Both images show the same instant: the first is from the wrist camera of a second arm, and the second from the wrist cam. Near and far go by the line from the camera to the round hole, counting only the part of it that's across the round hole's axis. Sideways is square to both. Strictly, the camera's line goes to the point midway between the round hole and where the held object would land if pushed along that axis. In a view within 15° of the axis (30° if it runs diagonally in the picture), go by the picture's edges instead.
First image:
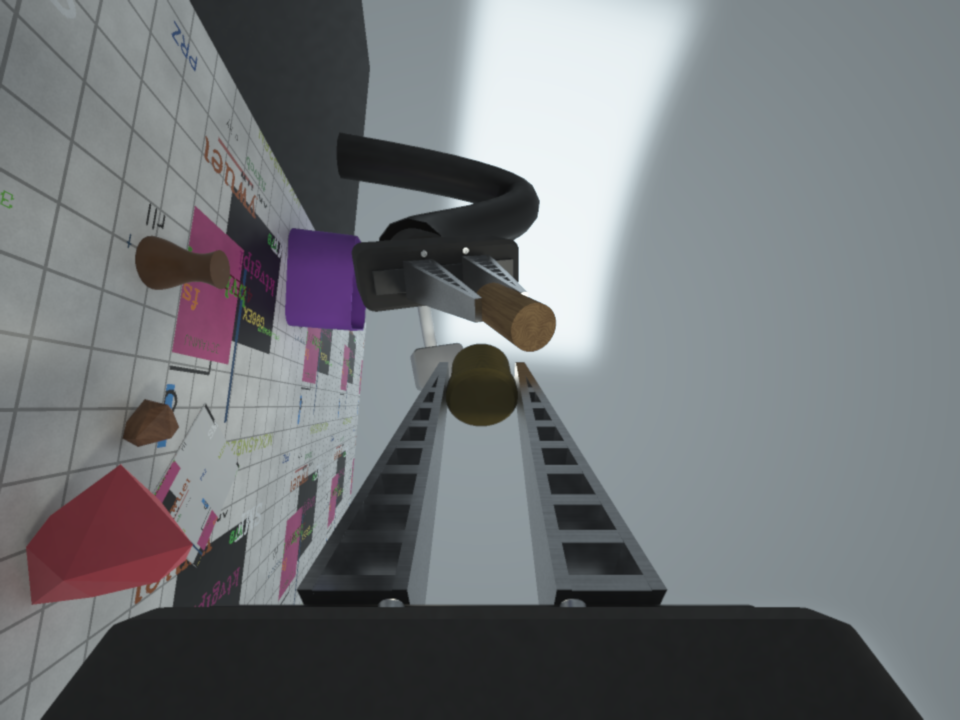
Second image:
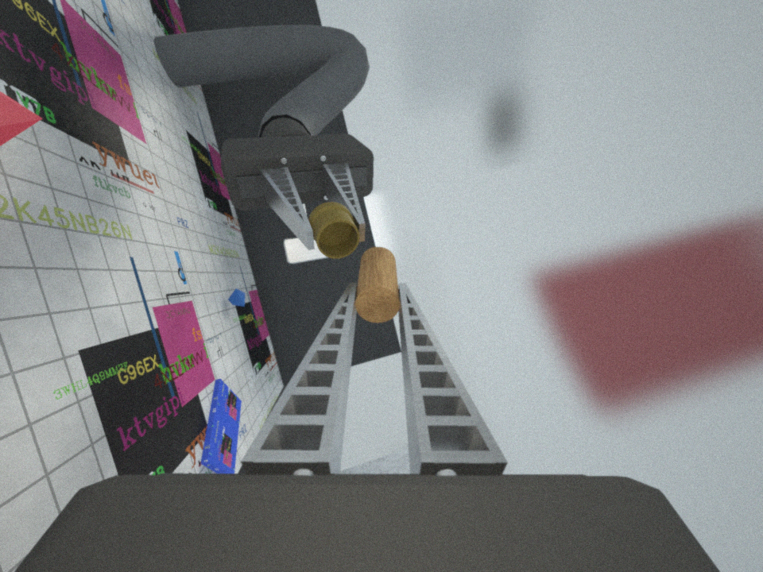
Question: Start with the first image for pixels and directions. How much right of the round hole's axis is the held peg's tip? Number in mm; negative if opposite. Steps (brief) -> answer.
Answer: Tip at [534, 328], round hole at [480, 368]
Gap along the axis ≈ 5.7 mm
Pushed straight in, it lands at [536, 333]
Its miss has a component of 60.8 px right
Scale that way ≈ 2.14 px/mm
Offset = 60.8 / 2.14 = 28.4 mm
Answer: 28.4
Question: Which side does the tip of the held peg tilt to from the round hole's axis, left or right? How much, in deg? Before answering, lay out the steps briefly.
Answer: Tip at [534, 328]
50 mm back along its center line: [492, 303]
If it were straight, that would be at [521, 290]
The difference has a component of 30.8 px left
At about 1.71 px/mm, that's 30.8 / 1.71 = 18.0 mm
Its rear end leans asin(18.0 / 50) = 21° that way, so its tip points right
Answer: 21 degrees right
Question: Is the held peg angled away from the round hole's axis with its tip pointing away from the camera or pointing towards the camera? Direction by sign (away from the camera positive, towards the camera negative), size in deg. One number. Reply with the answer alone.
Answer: -4
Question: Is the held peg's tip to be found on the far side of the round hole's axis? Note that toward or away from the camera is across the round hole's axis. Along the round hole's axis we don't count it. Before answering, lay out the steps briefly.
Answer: The first image: tip at [534, 328], round hole at [480, 368]
The second image: tip at [378, 262], round hole at [338, 240]
Let g be the gap along the axis, d the offset away from the first image's camera, and s the offset to the right in the first image
s ≈ 28.4 mm
In the first image it looks 18.0 mm out along the axis: 0.54 g - 0.83 d + 0.13 s = 18.0
In the second image it looks 17.7 mm across the axis (right is positive): 0.5 d + 0.86 s = 17.7
Solving: g = 5.8 mm, d = -13.4 mm
Answer: No
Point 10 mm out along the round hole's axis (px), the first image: [480, 358]
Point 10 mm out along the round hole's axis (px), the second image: [342, 248]
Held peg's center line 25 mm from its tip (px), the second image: [377, 281]
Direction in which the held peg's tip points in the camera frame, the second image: [-0.01, -0.53, 0.85]
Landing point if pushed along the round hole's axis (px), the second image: [375, 258]
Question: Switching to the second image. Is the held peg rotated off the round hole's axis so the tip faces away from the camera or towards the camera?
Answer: Away
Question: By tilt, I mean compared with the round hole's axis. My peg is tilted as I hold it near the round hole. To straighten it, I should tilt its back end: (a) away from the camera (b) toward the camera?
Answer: a
